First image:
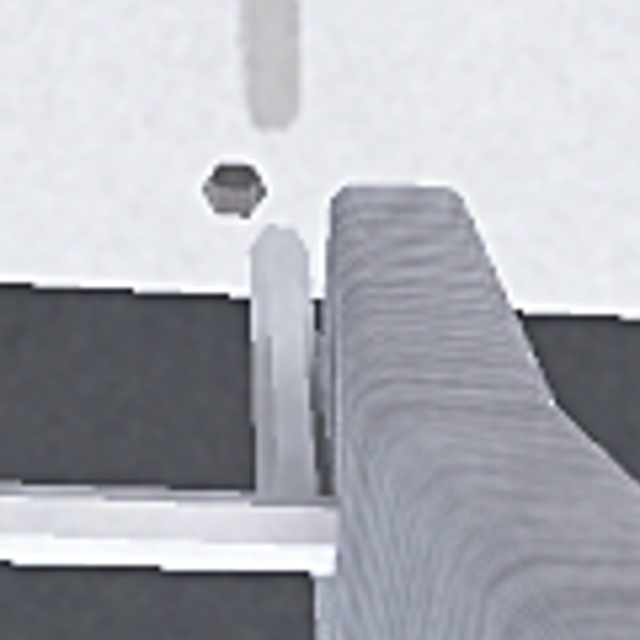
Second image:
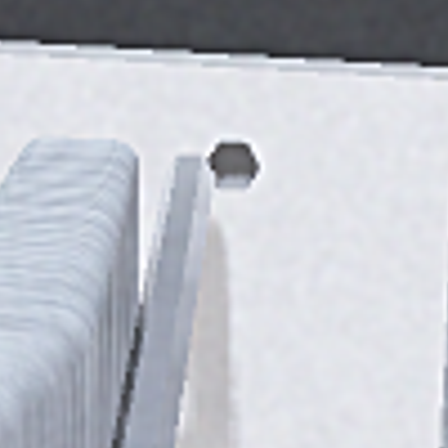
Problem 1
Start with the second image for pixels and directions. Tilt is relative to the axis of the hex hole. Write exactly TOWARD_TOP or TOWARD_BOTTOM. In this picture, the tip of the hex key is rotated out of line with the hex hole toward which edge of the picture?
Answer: TOWARD_TOP
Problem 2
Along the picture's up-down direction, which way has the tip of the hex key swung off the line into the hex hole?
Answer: Upward
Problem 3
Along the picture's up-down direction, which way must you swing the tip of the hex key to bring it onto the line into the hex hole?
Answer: Downward
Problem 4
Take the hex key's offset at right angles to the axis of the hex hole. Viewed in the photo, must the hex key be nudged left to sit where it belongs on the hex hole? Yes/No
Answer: No
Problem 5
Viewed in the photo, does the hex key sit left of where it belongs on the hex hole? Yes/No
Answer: Yes
